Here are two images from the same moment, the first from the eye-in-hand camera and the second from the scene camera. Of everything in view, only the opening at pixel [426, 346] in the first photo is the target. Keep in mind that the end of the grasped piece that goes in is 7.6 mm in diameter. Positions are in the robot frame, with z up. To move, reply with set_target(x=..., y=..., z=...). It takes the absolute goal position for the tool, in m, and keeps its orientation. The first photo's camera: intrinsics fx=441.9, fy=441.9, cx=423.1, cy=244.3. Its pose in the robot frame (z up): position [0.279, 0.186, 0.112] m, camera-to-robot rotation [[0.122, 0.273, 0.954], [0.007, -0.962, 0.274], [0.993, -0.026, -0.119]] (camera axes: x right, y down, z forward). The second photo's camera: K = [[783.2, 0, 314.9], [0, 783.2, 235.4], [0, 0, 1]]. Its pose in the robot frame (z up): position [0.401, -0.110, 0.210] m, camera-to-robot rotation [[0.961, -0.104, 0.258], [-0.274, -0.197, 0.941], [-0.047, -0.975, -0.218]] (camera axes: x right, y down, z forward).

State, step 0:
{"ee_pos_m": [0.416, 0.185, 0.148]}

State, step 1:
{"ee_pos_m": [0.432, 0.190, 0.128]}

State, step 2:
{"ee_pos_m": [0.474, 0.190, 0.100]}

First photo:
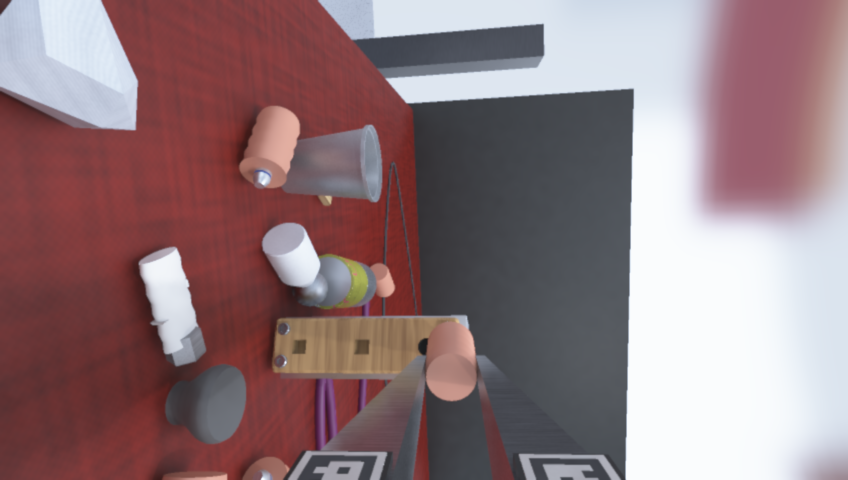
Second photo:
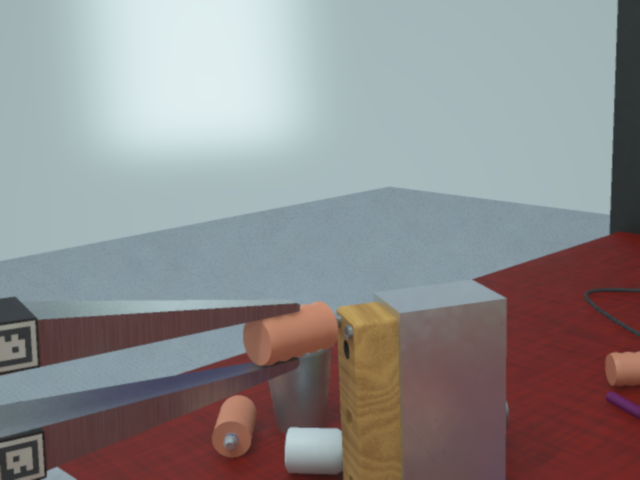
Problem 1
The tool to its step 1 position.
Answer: set_target(x=0.432, y=0.190, z=0.128)
